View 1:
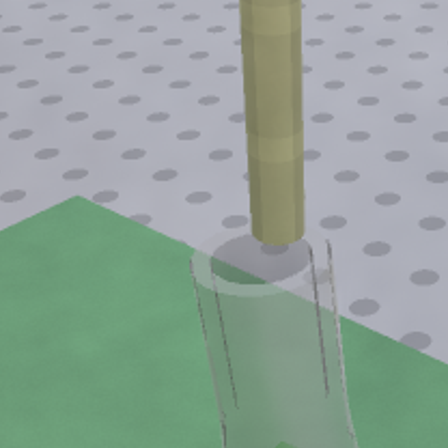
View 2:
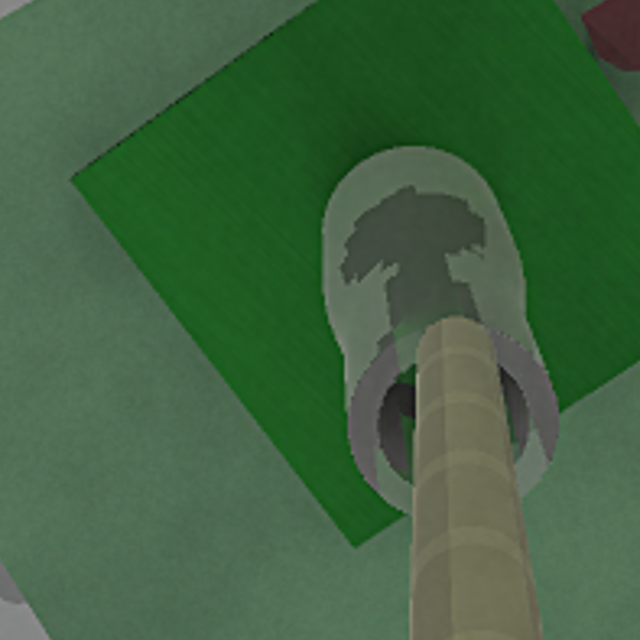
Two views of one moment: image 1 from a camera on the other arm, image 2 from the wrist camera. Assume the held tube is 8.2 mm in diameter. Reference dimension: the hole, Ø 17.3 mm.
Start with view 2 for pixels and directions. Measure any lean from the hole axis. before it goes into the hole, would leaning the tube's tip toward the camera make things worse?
no

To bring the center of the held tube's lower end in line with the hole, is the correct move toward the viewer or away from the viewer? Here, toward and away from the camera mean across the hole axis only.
away

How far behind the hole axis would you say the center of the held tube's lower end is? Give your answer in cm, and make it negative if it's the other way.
-1.18

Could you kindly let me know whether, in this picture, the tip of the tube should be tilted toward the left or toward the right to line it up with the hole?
The tip should be tilted toward the left.

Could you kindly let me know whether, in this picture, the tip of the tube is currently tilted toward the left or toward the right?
The tip is tilted toward the right.

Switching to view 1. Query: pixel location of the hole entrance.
(261, 256)

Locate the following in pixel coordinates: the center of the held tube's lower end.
(278, 230)

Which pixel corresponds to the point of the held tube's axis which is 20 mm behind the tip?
(274, 114)

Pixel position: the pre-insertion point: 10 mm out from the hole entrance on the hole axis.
(253, 205)

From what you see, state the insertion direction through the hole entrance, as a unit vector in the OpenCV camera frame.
[0.02, 0.81, 0.58]

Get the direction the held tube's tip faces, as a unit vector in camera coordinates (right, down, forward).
[-0.08, 0.77, 0.63]

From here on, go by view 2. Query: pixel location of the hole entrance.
(453, 424)

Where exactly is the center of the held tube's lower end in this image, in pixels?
(456, 355)

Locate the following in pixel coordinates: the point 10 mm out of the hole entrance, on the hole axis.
(460, 456)

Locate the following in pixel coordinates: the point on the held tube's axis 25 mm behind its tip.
(460, 412)

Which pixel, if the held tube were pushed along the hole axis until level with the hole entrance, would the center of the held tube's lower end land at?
(448, 323)

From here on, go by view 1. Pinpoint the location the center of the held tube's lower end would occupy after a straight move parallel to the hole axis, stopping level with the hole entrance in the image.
(286, 290)

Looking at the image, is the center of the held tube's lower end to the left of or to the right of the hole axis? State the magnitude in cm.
right, 0.33 cm

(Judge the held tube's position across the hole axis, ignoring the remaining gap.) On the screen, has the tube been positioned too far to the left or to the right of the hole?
It has been positioned too far to the right.
